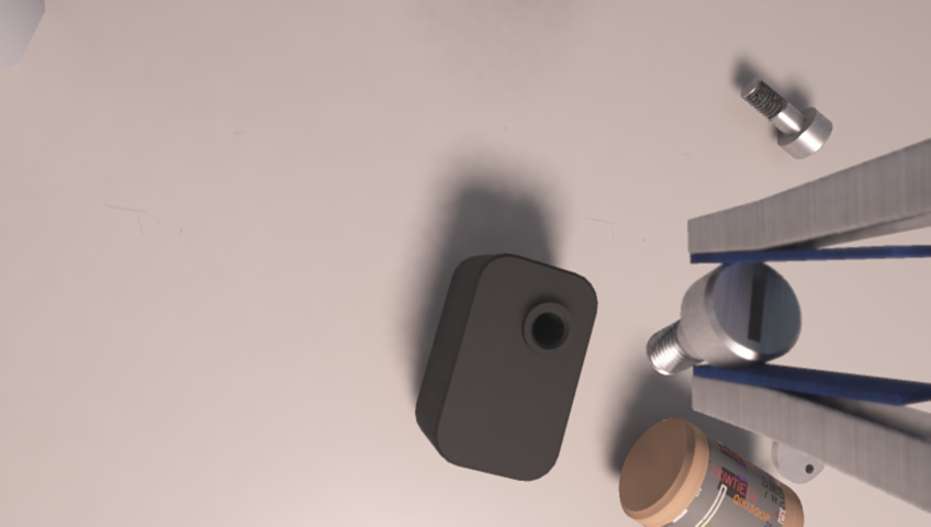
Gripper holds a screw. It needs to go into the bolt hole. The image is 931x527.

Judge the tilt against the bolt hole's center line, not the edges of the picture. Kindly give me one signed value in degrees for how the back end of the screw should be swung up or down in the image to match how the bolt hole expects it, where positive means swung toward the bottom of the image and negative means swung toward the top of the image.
+19°
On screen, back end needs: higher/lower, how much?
Lower, 19°
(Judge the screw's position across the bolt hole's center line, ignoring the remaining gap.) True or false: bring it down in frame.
True
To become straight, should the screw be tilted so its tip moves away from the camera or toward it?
It should be tilted so its tip moves toward the camera.
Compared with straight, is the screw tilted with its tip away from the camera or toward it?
It's tilted with its tip away from the camera.
